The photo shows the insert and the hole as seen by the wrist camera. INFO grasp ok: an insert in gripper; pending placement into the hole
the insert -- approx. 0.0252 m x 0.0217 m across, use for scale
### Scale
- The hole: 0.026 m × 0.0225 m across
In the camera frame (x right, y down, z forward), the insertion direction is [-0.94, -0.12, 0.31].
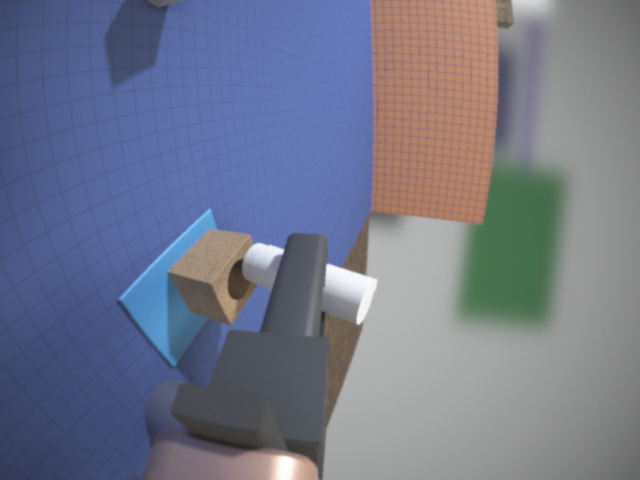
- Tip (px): (255, 262)
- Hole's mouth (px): (240, 280)
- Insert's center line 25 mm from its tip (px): (292, 276)
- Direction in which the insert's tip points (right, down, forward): [-0.88, -0.26, 0.40]
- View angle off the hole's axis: 57.7°
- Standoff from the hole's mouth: 3.0 mm
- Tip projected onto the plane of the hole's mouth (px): (250, 261)
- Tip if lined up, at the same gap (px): (244, 281)
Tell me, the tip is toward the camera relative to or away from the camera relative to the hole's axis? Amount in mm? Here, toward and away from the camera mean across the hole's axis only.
7.0 mm away
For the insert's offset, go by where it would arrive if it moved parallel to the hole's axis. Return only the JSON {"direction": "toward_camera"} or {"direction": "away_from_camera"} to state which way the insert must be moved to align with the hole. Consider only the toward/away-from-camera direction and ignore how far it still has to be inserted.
{"direction": "toward_camera"}
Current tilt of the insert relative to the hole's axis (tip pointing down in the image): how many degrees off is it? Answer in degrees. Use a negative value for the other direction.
-9.1
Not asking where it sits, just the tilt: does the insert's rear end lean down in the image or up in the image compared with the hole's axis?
Down
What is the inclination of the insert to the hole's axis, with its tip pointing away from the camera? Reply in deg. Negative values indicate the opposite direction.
4.7
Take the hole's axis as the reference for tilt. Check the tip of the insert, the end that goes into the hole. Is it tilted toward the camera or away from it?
Away from it
